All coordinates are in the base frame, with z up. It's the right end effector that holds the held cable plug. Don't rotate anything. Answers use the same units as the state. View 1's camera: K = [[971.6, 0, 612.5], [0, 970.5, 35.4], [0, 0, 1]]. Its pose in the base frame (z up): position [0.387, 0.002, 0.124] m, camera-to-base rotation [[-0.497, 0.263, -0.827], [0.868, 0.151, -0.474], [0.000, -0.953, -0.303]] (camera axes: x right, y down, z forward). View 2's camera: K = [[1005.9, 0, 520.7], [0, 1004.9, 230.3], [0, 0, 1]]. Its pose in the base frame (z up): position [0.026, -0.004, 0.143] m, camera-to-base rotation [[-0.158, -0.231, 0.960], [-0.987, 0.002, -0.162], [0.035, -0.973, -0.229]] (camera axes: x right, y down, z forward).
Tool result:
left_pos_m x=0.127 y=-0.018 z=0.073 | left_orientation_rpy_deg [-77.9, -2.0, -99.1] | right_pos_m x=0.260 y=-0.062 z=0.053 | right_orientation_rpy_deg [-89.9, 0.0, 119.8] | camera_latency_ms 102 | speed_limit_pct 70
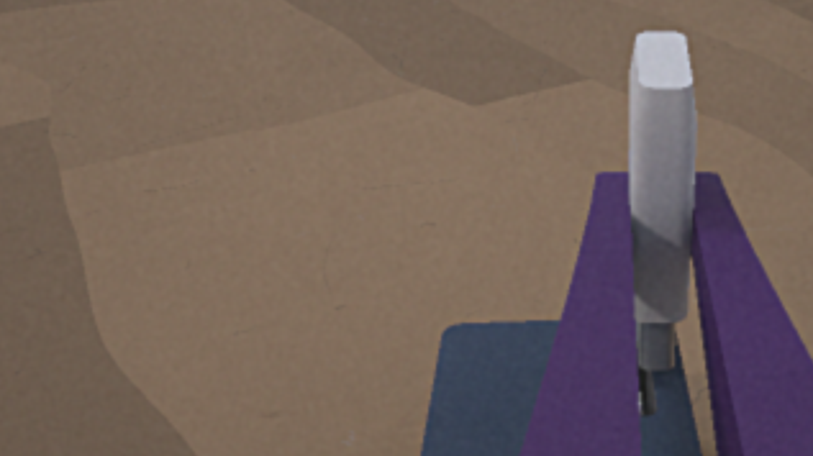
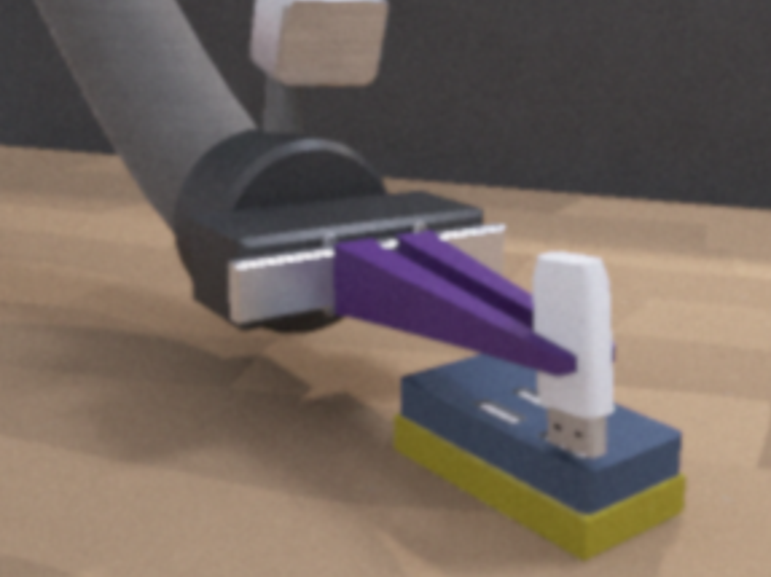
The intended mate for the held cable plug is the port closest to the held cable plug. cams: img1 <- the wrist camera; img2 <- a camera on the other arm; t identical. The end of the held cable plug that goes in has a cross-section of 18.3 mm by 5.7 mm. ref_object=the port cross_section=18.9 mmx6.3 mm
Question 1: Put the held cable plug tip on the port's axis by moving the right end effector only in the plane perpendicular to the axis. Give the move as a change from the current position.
x=0.009 y=0.001 z=0.000

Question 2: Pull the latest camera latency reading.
102 ms
